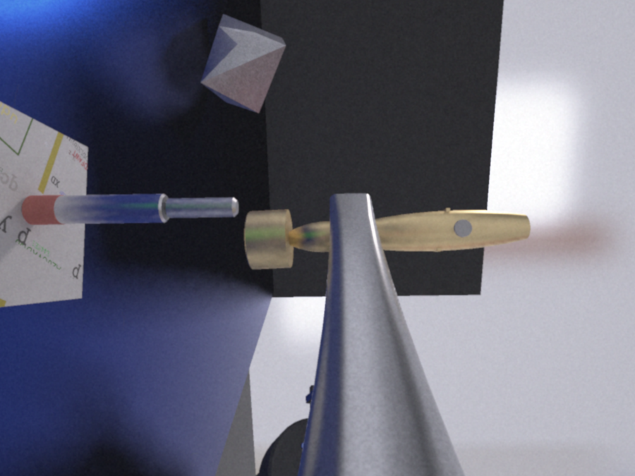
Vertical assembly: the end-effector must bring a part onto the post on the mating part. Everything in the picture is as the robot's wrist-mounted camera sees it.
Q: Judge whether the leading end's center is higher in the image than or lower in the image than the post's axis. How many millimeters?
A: 9.7 mm lower
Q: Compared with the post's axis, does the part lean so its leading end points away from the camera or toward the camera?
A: Away
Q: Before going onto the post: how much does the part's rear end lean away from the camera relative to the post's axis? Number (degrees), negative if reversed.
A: -3
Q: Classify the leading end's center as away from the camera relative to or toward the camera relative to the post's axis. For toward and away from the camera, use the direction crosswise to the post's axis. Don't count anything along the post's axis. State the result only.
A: Toward
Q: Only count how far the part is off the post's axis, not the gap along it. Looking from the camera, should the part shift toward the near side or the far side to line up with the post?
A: Far side
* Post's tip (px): (237, 207)
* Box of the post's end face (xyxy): [235, 200, 238, 213]
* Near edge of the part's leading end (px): (244, 241)
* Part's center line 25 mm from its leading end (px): (339, 235)
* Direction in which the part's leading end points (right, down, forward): [-1.00, 0.05, 0.06]
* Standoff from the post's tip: 5.1 mm
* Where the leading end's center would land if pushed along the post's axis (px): (233, 240)
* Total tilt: 3°
